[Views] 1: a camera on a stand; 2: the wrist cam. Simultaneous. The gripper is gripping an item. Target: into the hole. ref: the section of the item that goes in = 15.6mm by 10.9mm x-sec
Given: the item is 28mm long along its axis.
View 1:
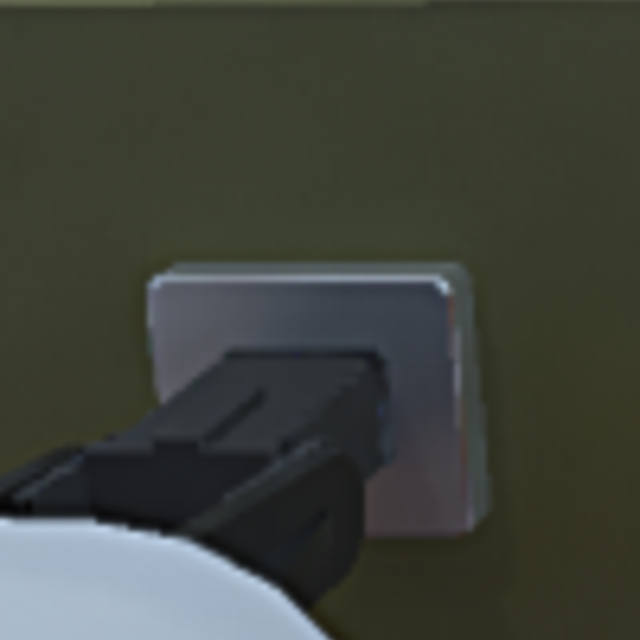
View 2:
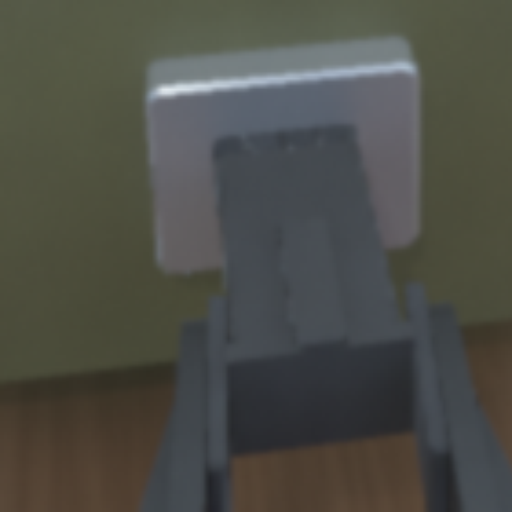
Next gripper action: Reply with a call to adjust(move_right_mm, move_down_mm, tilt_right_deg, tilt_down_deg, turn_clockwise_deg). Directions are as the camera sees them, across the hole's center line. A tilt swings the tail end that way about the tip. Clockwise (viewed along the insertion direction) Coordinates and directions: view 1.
adjust(0.0, 0.0, 0, 0, 0)

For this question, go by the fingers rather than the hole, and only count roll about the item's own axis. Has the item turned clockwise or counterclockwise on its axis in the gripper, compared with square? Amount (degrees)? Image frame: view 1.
0 degrees
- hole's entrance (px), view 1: (307, 408)
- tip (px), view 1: (298, 415)
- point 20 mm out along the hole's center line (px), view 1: (226, 476)
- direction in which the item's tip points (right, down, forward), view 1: [0.15, -0.24, 0.96]
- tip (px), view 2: (289, 186)
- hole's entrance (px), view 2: (287, 172)
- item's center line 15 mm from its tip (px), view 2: (306, 289)
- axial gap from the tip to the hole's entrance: 2 mm
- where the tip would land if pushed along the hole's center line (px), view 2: (287, 172)
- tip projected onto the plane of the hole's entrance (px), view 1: (307, 408)
